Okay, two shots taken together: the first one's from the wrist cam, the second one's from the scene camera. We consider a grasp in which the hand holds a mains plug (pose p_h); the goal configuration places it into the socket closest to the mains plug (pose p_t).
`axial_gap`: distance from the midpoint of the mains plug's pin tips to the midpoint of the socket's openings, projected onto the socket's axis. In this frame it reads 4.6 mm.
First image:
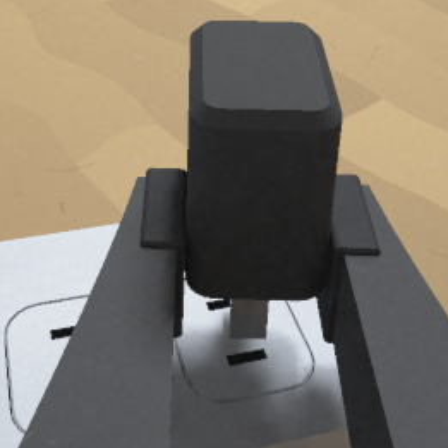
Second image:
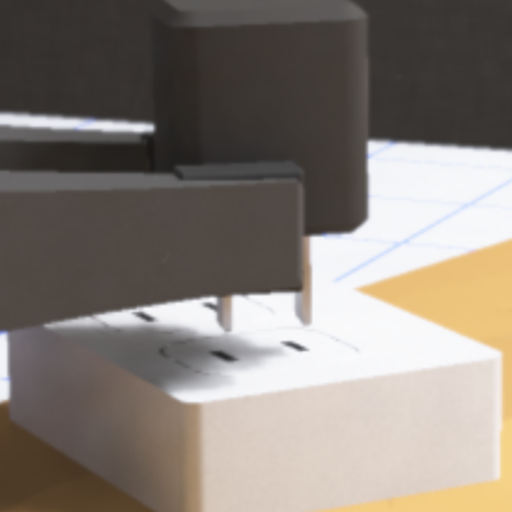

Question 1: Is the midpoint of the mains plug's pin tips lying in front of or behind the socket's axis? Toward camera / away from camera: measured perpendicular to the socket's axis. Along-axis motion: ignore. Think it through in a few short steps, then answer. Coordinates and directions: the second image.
The second image: lower end at [264, 325], socket at [259, 351]
The first image: lower end at [245, 308], socket at [235, 329]
Let g be the gap along the axis, d the offset away from the second image's camera, and s the offset to the right in the second image
s ≈ 0.7 mm
In the second image it looks 4.1 mm out along the axis: 0.97 g + 0.26 d = 4.1
In the first image it looks 1.5 mm across the axis (right is positive): -0.99 d + 0.11 s = 1.5
Solving: g = 4.6 mm, d = -1.4 mm
Final answer: in front
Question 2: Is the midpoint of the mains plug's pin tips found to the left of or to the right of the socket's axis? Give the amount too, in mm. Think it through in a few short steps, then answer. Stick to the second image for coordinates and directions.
Lower end at [264, 325], socket at [259, 351]
Gap along the axis ≈ 4.6 mm
Pushed straight in, it lands at [264, 353]
Its miss has a component of 4.7 px to the right
Scale that way ≈ 6.33 px/mm
Offset = 4.7 / 6.33 = 0.7 mm
Final answer: right, 0.7 mm
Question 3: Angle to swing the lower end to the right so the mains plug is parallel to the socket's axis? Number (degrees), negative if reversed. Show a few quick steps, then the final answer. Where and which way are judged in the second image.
Lower end at [264, 325]
30 mm back along its center line: [260, 137]
If it were straight, that would be at [262, 137]
The difference has a component of 1.9 px to the left
At about 6.46 px/mm, that's 1.9 / 6.46 = 0.3 mm
Its top leans asin(0.3 / 30) = 1° that way, so its lower end points to the right
Final answer: -1
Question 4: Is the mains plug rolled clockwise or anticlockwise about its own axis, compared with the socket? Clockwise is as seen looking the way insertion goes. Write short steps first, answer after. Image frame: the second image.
Across its lower end, its midline runs from [219, 328] to [308, 322]
Matched to the socket, that would run from [223, 331] to [303, 319]
So it's rolled about 16° clockwise
Final answer: clockwise
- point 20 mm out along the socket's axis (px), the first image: [241, 242]
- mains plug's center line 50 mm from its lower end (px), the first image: [260, 67]
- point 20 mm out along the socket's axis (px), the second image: [258, 227]
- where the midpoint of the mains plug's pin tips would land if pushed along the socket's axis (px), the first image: [244, 327]
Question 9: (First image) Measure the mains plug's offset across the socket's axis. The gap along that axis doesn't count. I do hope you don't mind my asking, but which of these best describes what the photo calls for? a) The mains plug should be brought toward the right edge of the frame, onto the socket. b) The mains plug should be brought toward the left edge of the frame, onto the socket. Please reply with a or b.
b
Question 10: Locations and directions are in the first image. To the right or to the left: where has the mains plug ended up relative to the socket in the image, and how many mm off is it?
To the right, 1.5 mm
